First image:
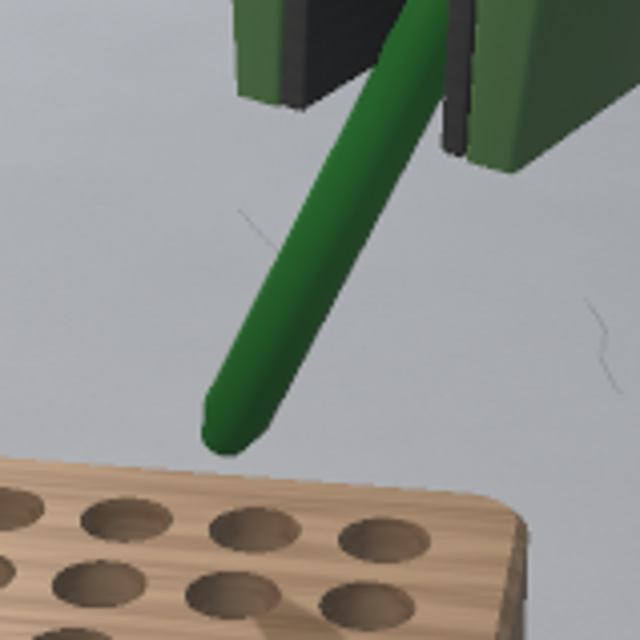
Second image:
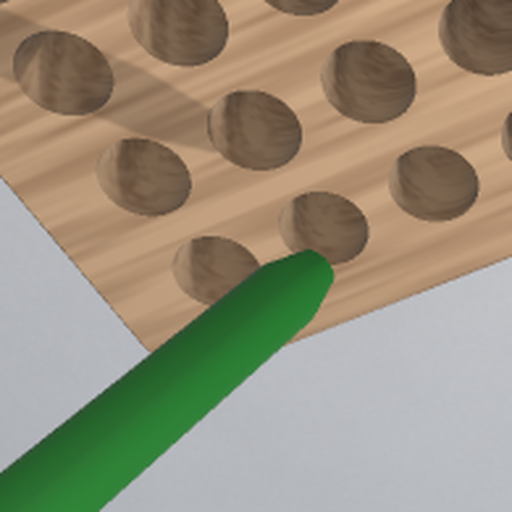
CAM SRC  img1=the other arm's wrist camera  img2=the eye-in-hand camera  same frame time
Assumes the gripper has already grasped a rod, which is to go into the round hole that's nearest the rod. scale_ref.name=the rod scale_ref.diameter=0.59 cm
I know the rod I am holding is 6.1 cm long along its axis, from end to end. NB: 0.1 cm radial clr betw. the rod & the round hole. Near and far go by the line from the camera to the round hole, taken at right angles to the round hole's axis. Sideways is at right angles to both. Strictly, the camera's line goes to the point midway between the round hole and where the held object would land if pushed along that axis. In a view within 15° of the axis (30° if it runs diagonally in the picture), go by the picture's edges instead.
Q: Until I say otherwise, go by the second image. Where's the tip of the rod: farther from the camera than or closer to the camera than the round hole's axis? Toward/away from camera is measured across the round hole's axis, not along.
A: closer
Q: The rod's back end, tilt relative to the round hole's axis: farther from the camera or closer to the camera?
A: farther
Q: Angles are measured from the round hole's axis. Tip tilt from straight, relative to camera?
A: 13° toward the camera.
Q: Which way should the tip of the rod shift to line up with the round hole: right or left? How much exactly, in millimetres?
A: 0.8 mm left
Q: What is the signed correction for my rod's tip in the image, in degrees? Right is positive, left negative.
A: -22°
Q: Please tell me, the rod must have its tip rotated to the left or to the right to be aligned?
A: To the left.
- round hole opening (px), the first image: (254, 530)
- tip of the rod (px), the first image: (221, 442)
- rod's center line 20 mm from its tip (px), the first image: (310, 269)
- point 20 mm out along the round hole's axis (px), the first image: (255, 319)
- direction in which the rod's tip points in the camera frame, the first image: [-0.38, 0.74, 0.55]
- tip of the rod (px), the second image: (316, 268)
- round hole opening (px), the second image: (323, 229)
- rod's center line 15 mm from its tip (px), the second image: (173, 388)
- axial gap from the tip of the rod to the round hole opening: 8.9 mm
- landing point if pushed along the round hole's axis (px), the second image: (342, 208)
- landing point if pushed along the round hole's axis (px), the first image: (221, 534)
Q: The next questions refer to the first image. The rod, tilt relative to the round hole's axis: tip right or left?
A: left
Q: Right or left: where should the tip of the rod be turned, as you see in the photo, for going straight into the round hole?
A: right
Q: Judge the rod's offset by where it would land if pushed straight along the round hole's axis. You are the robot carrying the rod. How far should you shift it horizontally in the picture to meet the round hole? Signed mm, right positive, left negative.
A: +2.8 mm
